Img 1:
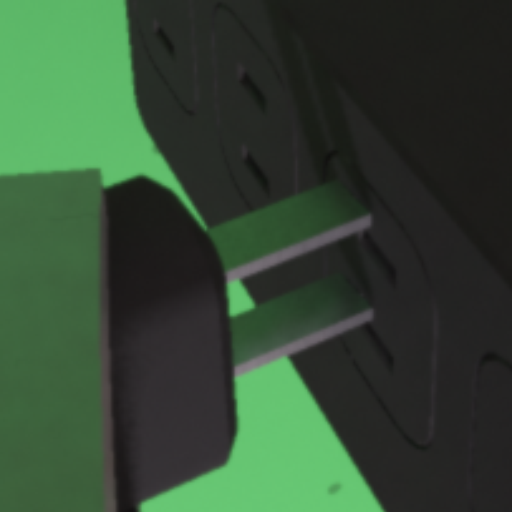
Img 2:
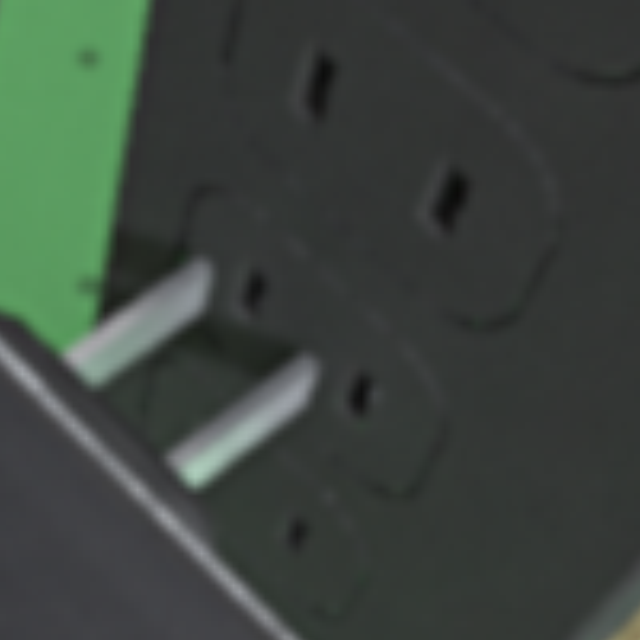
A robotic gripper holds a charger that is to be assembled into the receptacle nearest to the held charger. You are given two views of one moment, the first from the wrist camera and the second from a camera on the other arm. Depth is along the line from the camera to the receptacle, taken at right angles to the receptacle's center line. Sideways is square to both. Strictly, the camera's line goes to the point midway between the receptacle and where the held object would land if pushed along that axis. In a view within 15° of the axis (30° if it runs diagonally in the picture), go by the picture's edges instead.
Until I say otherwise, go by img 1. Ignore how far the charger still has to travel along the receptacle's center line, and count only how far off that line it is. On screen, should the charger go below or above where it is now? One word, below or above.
below
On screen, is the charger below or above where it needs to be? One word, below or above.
above
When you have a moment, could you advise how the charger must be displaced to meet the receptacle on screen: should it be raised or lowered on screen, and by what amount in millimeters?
Lowered, 5.4 mm
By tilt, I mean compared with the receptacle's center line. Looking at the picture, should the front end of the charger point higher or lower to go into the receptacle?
lower
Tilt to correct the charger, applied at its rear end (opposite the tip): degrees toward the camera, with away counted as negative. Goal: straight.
-3°
